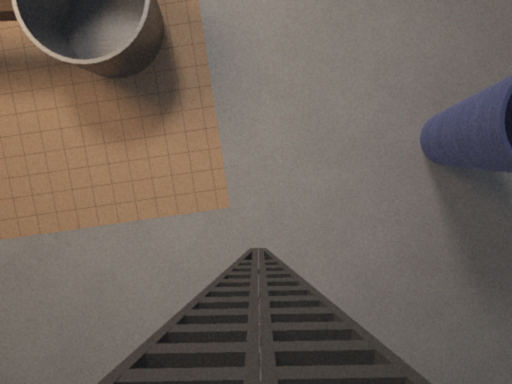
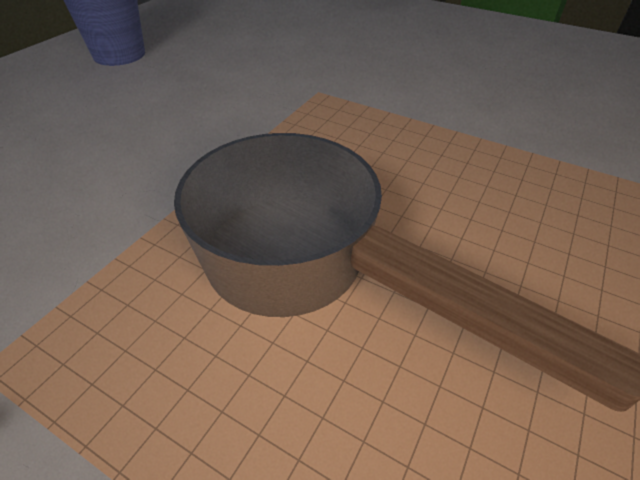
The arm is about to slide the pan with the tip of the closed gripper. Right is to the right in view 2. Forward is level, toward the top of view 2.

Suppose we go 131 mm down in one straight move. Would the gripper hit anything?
No.
